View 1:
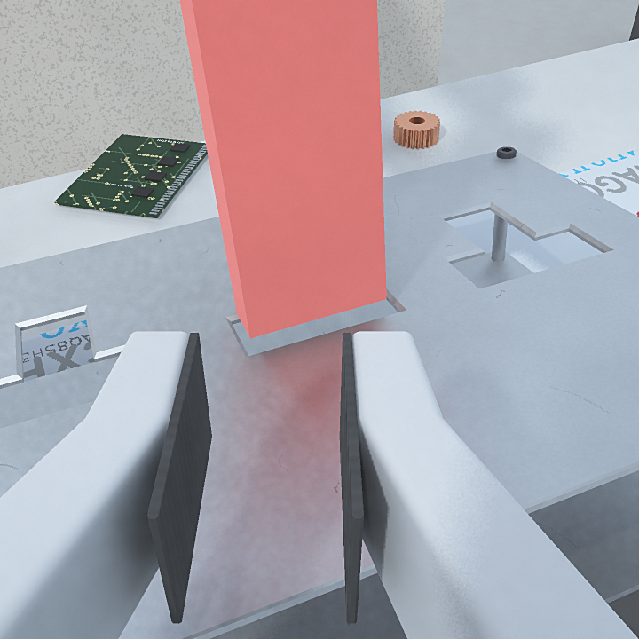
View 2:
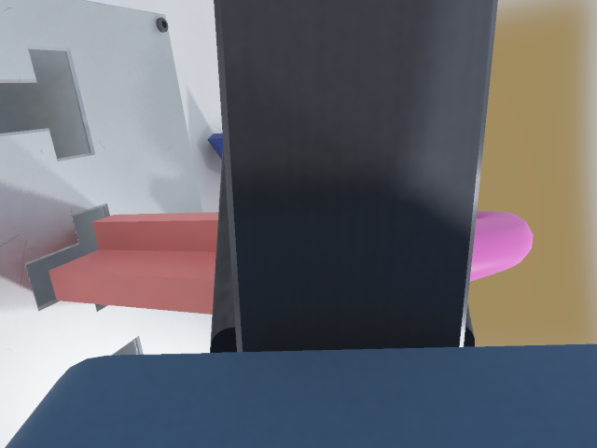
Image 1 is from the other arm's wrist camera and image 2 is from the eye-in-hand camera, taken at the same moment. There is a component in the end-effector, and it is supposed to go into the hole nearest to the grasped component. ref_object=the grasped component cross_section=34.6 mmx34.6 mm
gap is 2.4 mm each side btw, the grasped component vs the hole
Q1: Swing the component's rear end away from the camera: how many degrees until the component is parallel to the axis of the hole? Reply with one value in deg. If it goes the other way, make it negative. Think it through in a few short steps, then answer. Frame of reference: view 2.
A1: If it were straight, the component would be seen about 41° from end-on
It's seen about 41° from end-on
Its rear end leans 41 - 41 = 0°
=> 0
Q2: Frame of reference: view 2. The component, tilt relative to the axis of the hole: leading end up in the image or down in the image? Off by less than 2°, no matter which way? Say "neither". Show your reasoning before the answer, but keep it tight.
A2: Leading end at (90, 268)
50 mm back along its center line: (193, 272)
If it were straight, that would be at (193, 272)
The difference has a component of 0.9 px down in the image
At about 2.89 px/mm, that's 0.9 / 2.89 = 0.3 mm
Its rear end leans asin(0.3 / 50) = 0° that way
=> neither
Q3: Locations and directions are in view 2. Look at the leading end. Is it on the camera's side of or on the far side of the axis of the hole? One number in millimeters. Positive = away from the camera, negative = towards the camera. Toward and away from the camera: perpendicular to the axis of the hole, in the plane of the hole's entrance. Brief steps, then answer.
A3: View 2: leading end at (90, 268), hole at (79, 266)
View 1: leading end at (295, 284), hole at (299, 291)
Let g be the gap along the axis, d the offset away from view 2's camera, and s the offset downward in view 2
s ≈ 0.5 mm
In view 2 it looks 4.1 mm out along the axis: 0.64 g + 0.77 d = 4.1
In view 1 it looks 2.0 mm out along the axis: 0.85 g - 0.52 d + 0.06 s = 2.0
Solving: g = 3.7 mm, d = 2.3 mm
=> 2.3
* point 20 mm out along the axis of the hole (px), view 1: (291, 222)
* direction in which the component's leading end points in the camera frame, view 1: [0.09, 0.82, 0.57]
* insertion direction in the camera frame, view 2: [-0.91, 0.02, 0.42]
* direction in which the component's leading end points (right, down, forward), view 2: [-0.91, 0.01, 0.42]
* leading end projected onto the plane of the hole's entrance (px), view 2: (84, 268)
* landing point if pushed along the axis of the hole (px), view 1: (297, 296)
